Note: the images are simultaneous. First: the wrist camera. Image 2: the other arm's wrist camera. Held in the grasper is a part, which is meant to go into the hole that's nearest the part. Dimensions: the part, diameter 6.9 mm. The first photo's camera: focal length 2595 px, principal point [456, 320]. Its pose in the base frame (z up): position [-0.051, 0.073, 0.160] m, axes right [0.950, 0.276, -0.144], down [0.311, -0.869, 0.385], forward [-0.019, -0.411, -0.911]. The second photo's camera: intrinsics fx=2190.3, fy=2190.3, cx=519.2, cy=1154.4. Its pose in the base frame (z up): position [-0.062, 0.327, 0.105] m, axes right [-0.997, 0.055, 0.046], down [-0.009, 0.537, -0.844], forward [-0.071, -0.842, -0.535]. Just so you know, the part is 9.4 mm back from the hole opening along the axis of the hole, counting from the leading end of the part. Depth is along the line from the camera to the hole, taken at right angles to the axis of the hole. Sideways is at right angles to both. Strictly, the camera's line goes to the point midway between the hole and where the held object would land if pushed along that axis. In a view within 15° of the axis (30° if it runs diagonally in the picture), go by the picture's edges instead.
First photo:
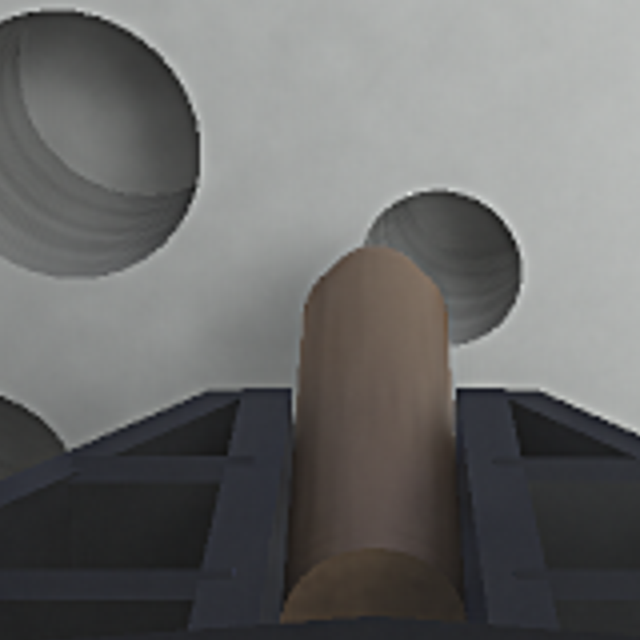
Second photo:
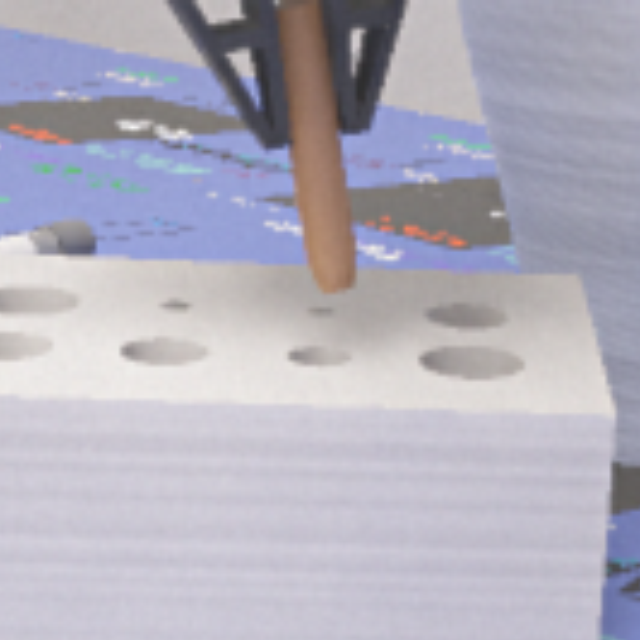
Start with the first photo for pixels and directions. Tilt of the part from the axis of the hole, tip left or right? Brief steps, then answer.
Tip at [375, 290]
30 mm back along its center line: [374, 582]
If it were straight, that would be at [255, 531]
The difference has a component of 129.5 px right
At about 26.47 px/mm, that's 129.5 / 26.47 = 4.9 mm
Its tail end leans asin(4.9 / 30) = 9° that way, so its tip points left
=> Left
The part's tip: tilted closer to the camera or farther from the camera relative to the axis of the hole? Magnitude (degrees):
0°
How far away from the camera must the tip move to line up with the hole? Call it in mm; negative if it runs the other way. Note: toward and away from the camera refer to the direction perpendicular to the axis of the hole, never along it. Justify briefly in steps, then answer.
The first photo: tip at [375, 290], hole at [440, 269]
The second photo: tip at [336, 287], hole at [318, 356]
Let g be the gap along the axis, d the offset away from the first photo's camera, and s the offset to the right in the first photo
s ≈ -2.6 mm
In the first photo it looks 2.2 mm out along the axis: 0.32 g + 0.95 d + 0.03 s = 2.2
In the second photo it looks 8.7 mm out along the axis: 0.96 g + 0.29 d + 0.04 s = 8.7
Solving: g = 9.4 mm, d = -0.8 mm
=> 0.8
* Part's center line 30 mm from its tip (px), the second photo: [297, 37]
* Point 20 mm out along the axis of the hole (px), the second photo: [318, 199]
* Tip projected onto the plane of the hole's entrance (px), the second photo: [336, 360]
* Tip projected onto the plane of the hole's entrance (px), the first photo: [402, 235]
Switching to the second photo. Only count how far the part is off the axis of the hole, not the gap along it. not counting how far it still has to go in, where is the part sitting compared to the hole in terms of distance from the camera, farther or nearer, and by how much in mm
nearer, 1.1 mm
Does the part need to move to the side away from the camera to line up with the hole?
Yes
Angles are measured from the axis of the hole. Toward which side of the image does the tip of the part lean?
Right
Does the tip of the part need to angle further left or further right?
Further left
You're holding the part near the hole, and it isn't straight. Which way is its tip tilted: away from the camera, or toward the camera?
toward
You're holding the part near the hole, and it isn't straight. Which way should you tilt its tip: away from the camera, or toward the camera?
away
